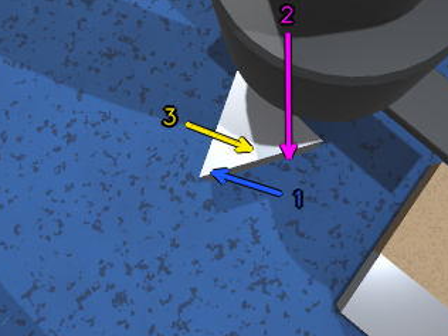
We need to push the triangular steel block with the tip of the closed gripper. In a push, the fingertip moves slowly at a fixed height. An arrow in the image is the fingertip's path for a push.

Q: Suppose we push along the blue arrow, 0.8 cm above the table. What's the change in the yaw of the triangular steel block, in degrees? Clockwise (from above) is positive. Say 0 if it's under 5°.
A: 26
